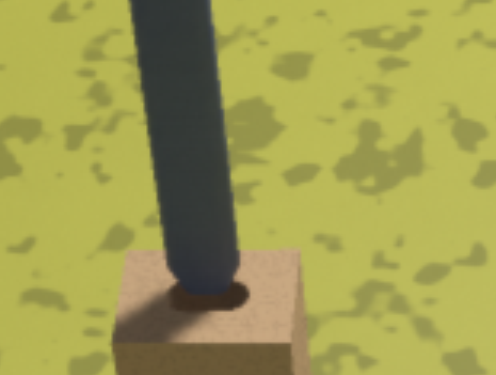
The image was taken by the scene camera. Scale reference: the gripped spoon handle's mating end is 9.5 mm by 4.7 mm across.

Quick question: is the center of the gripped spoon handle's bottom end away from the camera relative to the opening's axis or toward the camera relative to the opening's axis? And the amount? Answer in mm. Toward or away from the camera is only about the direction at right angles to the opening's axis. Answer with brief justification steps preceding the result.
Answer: Leading end at (206, 287), opening at (206, 295)
Gap along the axis ≈ 0.4 mm
Pushed straight in, it lands at (206, 289)
Its miss has a component of 6.3 px away from the camera
Scale that way ≈ 5.14 px/mm
Offset = 6.3 / 5.14 = 1.2 mm
Final answer: away, 1.2 mm
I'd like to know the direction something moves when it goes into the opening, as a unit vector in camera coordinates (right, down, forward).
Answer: [0.06, 0.65, 0.75]
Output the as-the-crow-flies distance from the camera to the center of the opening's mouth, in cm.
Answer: 33.0 cm
